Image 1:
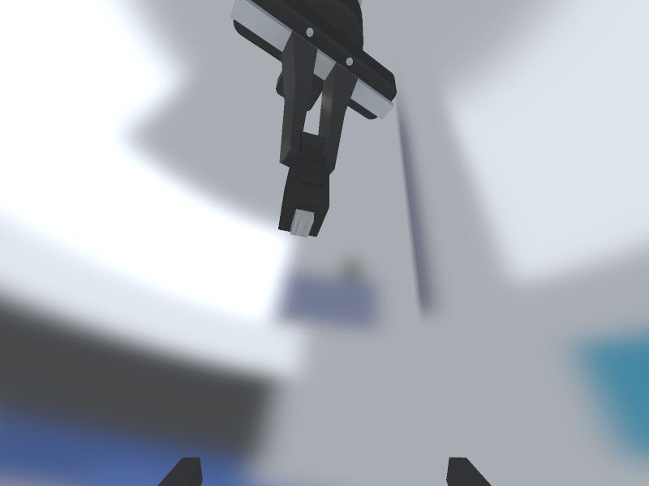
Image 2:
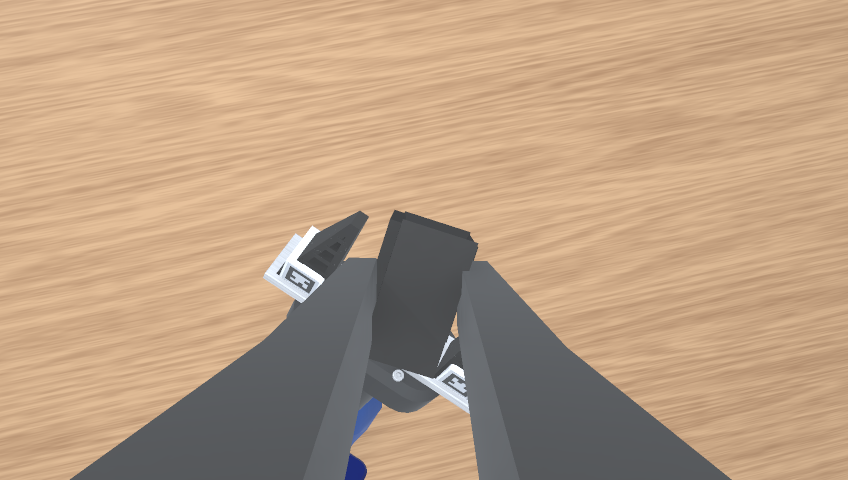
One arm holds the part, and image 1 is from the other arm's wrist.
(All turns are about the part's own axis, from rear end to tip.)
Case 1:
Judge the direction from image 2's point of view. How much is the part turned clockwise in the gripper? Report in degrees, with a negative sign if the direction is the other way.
16

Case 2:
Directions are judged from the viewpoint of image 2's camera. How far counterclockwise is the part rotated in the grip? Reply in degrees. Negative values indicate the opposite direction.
-16

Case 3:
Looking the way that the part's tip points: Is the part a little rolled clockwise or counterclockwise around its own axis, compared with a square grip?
clockwise

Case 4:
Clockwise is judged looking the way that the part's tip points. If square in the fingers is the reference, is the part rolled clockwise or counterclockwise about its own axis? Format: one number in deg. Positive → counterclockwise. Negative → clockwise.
-16
